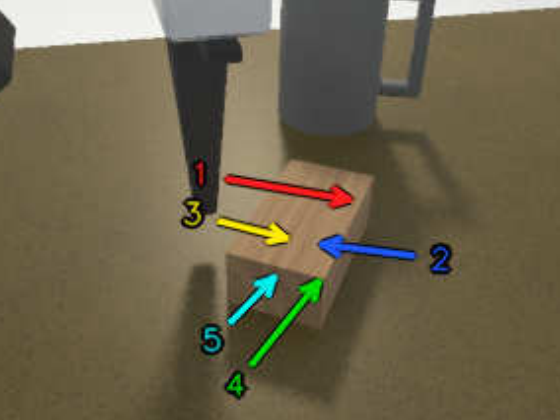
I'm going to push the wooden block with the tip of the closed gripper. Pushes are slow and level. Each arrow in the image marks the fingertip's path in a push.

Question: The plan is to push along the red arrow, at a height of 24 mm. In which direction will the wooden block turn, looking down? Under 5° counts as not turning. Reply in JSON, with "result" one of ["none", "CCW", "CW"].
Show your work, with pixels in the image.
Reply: The push goes from (228, 179) to (348, 199).
In the image, it goes mostly right.
The center of mass is at (304, 235). Projected to the push's height, it's at (305, 219).
The push's line passes above the center of mass.
Pushing right, above the center of mass, turns it clockwise.
Answer: {"result": "CW"}
